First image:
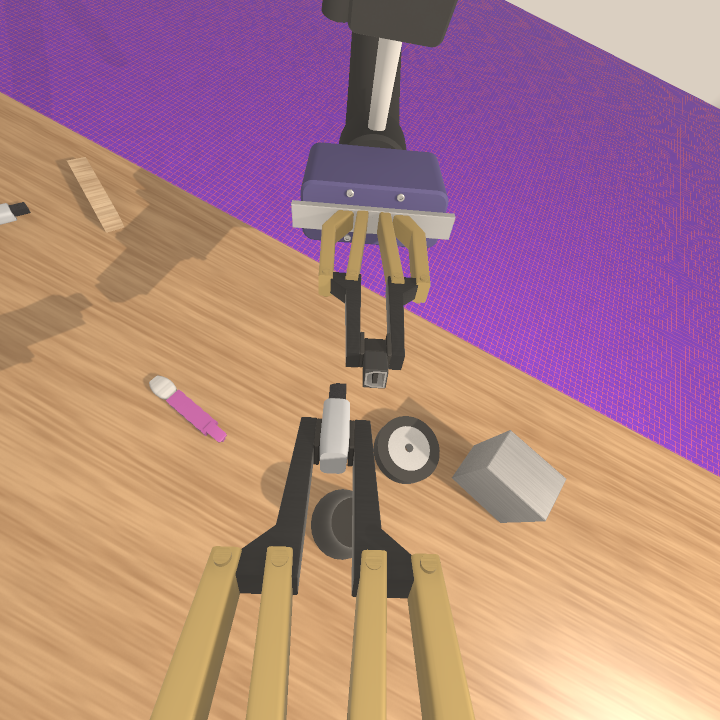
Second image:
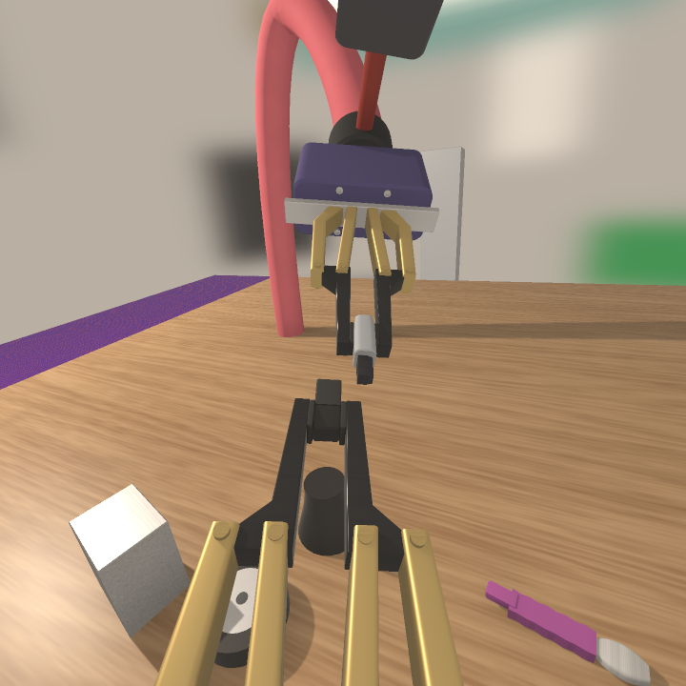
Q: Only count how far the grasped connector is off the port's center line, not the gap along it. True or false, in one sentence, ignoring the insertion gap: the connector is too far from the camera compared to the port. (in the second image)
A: True, it is too far from the camera.

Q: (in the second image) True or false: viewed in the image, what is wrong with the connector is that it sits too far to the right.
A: True

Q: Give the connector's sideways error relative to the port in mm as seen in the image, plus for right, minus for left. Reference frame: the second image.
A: +16.7 mm
